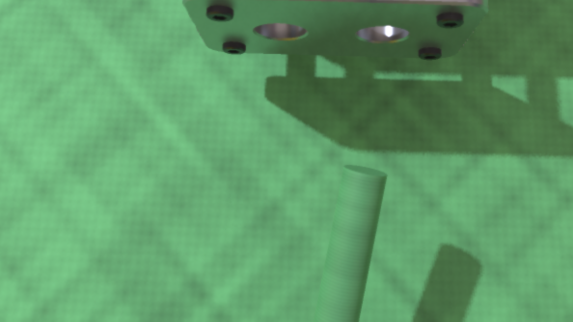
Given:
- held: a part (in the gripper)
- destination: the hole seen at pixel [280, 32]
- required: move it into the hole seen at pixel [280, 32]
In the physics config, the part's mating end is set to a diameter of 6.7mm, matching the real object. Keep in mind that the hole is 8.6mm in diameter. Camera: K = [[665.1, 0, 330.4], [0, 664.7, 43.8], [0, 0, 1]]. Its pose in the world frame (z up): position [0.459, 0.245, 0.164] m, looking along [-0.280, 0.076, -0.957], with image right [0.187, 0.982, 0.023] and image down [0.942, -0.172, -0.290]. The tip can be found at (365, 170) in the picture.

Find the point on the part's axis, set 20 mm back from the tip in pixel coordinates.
(340, 301)
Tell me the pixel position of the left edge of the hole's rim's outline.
(254, 31)
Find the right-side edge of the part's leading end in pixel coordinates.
(387, 174)
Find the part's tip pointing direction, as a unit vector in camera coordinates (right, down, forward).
[0.19, -0.98, 0.02]
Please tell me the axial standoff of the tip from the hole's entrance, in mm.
22.7 mm
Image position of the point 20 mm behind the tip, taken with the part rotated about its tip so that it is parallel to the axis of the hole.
(364, 312)
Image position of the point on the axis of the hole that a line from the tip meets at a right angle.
(274, 170)
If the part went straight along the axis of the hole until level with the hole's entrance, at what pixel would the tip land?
(366, 28)
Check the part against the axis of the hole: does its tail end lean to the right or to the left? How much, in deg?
Left, 10 deg
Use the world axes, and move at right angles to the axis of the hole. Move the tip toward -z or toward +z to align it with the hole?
-z
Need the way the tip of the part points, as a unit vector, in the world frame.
[-0.89, 0.36, 0.27]
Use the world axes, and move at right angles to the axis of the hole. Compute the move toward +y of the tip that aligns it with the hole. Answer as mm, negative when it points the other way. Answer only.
-13.7
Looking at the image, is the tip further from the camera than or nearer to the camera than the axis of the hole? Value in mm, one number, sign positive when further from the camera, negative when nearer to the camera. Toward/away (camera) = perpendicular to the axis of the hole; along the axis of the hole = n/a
-3.5
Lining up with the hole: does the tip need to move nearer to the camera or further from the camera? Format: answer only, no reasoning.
Further
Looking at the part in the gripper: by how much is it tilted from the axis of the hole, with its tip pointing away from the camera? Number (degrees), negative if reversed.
-16
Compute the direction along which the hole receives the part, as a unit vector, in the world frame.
[-0.98, 0.21, 0.00]
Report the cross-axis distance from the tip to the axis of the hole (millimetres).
14.5 mm
